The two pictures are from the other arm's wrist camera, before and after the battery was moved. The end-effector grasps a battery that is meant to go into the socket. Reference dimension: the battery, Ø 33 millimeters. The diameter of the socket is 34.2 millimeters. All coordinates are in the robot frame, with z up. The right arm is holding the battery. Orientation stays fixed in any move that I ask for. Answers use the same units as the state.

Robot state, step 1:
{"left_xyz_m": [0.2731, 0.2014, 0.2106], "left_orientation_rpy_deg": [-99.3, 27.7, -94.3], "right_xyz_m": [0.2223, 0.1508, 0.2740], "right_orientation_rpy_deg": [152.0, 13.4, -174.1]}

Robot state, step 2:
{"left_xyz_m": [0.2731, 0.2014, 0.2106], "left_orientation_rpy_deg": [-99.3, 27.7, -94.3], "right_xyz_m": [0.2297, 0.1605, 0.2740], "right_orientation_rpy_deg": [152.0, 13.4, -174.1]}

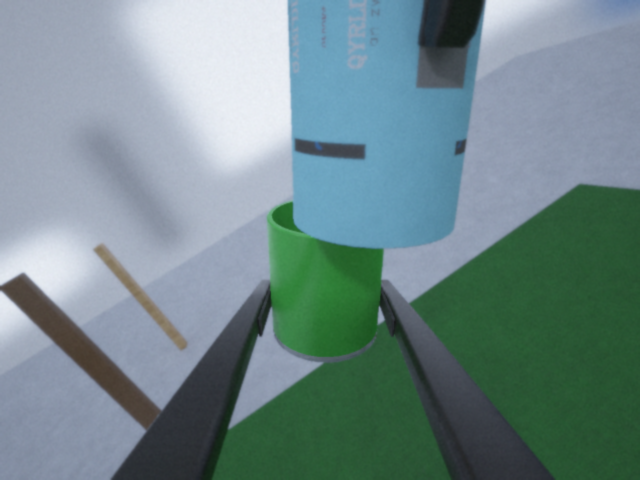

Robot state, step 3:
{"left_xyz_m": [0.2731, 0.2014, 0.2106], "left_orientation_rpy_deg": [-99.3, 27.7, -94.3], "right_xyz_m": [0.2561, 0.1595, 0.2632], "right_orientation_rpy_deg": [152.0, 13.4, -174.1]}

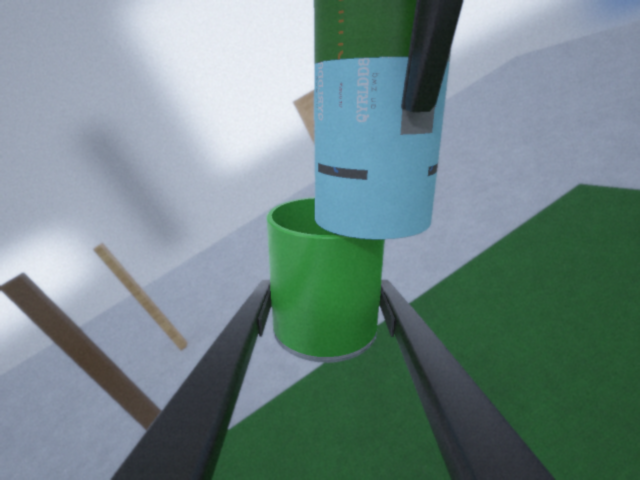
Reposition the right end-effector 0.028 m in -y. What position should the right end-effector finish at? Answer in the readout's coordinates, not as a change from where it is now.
[0.2561, 0.1315, 0.2632]
